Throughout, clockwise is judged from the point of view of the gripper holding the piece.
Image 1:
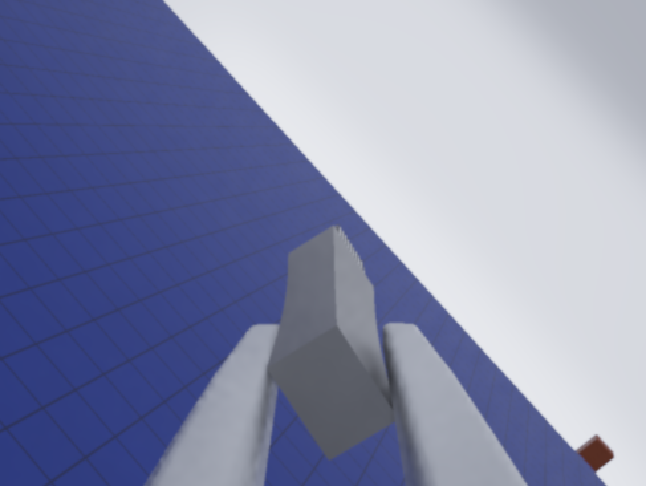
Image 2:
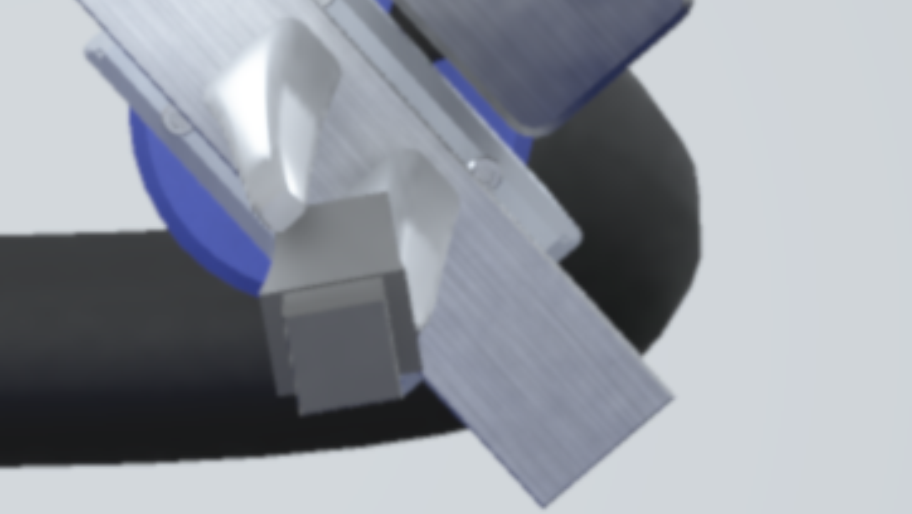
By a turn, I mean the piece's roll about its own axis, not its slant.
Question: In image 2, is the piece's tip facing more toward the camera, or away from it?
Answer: toward
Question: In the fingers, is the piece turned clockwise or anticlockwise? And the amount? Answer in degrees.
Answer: anticlockwise, 32 deg
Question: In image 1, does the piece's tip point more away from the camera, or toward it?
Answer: away
